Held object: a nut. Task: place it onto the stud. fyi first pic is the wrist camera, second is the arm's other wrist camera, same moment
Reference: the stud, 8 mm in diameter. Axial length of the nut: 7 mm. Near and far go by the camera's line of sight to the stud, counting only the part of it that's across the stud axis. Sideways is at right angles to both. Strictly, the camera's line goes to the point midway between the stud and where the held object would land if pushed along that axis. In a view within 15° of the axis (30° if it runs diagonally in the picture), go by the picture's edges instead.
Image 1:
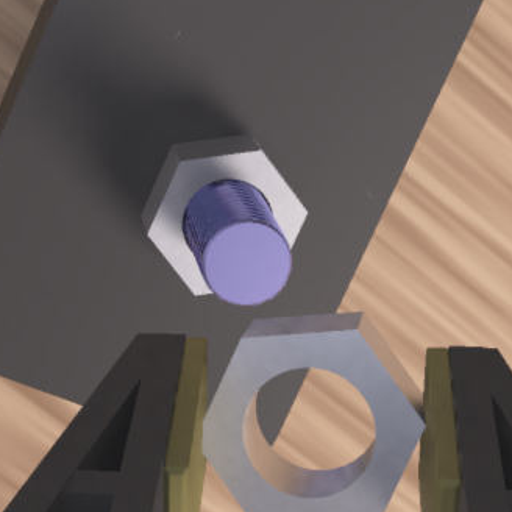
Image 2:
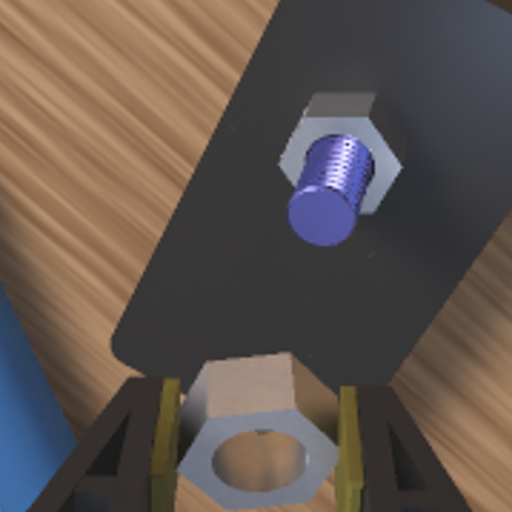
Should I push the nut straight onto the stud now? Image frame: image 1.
Not yet. Swing the nut's rear end 10.4° to the right and 14.8° further from the camera, pivoting on its leading end. Then push it straight on.
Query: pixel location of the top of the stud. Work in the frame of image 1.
(247, 263)
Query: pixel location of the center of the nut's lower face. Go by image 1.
(318, 408)
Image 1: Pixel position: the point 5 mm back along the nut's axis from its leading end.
(311, 426)
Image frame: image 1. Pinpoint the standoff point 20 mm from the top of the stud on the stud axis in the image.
(286, 344)
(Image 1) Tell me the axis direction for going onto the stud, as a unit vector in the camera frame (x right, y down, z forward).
[-0.13, -0.25, 0.96]
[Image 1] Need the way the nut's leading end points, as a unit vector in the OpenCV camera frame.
[0.14, -0.10, 0.98]
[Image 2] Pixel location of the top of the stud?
(320, 217)
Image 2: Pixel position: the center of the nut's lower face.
(255, 403)
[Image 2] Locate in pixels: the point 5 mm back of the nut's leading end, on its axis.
(258, 445)
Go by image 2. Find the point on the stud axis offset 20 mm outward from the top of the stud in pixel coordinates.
(284, 320)
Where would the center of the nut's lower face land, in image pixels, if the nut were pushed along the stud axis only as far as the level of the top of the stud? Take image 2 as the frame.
(321, 219)
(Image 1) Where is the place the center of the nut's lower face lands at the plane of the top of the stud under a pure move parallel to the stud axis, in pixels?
(246, 261)
